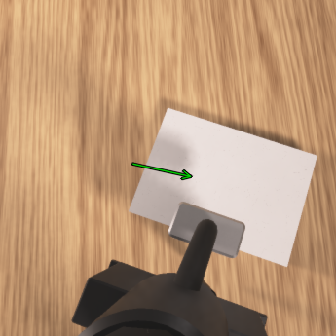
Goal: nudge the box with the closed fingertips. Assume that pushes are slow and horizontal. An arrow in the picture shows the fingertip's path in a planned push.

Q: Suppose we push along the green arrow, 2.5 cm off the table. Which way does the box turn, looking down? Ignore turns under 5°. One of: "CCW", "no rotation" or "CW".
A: no rotation
